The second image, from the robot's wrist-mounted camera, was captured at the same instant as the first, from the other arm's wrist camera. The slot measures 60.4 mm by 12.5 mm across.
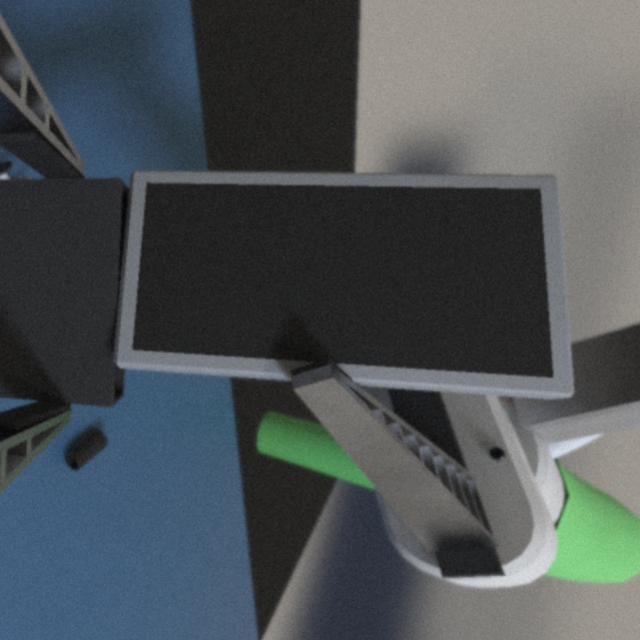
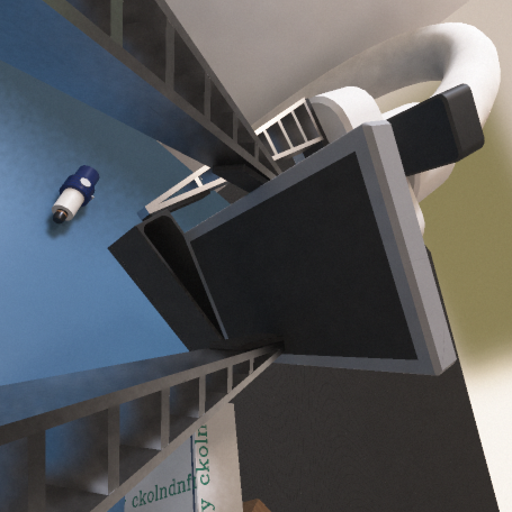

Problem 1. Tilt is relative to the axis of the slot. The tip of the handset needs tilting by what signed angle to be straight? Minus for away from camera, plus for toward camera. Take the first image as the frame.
-3°
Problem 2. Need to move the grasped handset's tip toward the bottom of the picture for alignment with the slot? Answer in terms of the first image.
Yes
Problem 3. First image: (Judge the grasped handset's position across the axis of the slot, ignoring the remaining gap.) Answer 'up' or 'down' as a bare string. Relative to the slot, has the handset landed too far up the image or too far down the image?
up
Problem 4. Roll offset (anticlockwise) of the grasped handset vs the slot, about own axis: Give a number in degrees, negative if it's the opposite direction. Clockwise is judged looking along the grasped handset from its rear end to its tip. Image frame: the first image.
-15
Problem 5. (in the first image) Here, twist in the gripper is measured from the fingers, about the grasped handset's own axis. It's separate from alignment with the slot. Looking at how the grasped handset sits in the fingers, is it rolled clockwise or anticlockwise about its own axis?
Anticlockwise
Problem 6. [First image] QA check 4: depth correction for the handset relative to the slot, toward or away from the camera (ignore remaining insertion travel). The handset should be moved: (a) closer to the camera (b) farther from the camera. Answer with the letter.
b
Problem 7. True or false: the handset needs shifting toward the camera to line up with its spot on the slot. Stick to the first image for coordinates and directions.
False
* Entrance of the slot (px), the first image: (122,295)
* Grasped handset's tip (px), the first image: (123,268)
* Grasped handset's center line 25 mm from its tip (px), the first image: (212,271)
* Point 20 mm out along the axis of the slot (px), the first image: (191,298)
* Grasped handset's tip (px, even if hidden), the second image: (217,295)
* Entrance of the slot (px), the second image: (200,284)
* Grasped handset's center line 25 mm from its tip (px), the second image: (243,290)
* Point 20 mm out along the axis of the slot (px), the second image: (222,277)
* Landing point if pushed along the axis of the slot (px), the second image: (216,296)
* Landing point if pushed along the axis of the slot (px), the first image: (121,267)
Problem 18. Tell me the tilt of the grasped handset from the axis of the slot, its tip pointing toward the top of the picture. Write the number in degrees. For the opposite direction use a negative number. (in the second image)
1
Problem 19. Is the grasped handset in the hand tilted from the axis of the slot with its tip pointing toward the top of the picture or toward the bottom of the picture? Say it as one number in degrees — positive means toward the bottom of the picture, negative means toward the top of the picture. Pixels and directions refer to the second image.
-1
